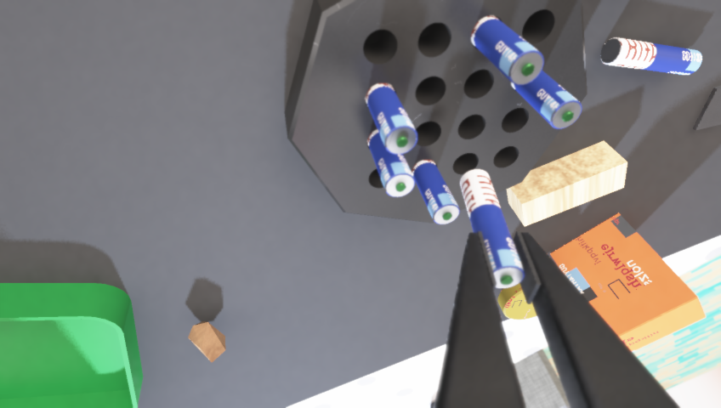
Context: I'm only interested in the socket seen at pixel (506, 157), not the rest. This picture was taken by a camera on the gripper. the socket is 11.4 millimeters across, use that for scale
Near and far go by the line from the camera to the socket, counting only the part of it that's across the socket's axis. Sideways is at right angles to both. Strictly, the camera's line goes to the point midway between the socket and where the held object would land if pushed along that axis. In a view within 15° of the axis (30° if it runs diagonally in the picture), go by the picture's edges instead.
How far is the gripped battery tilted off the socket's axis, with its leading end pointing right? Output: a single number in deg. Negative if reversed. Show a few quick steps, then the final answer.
Leading end at (474, 180)
30 mm back along its center line: (494, 241)
If it were straight, that would be at (512, 240)
The difference has a component of 15.1 px left
At about 3.31 px/mm, that's 15.1 / 3.31 = 4.6 mm
Its back end leans asin(4.6 / 30) = 9° that way, so its leading end points right
So: 9
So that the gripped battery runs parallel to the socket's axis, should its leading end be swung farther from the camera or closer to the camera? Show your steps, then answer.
If it were straight, the gripped battery would be seen about 48° from end-on
It's seen about 42° from end-on
Its back end leans 48 - 42 = 6° closer to the camera, so its leading end points farther from the camera
So: Closer
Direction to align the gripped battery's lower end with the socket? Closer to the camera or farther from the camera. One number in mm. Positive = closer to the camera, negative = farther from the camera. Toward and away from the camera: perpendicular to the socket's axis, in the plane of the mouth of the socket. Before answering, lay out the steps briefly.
Leading end at (474, 180), socket at (506, 157)
Gap along the axis ≈ 22.6 mm
Pushed straight in, it lands at (452, 145)
Its miss has a component of 40.3 px closer to the camera
Scale that way ≈ 1.71 px/mm
Offset = 40.3 / 1.71 = 23.6 mm
So: -23.6
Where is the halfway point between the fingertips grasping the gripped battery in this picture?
(495, 241)
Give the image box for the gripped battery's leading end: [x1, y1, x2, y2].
[460, 169, 488, 190]
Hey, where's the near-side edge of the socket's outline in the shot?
(501, 149)
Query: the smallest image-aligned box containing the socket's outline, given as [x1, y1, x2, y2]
[493, 146, 518, 167]
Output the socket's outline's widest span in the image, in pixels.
28
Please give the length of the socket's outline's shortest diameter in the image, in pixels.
18
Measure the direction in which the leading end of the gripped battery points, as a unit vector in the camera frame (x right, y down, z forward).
[0.00, -0.68, 0.74]
